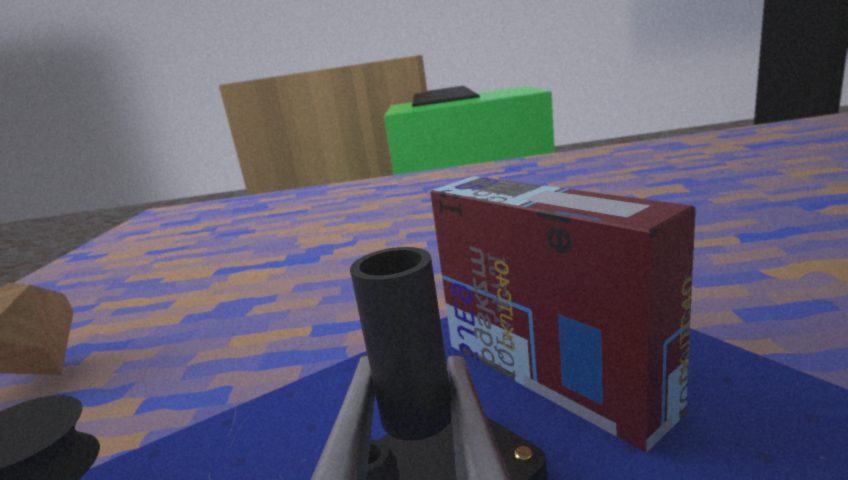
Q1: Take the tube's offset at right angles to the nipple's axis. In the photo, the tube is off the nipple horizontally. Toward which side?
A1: The right side
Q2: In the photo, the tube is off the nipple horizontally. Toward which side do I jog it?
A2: The left side
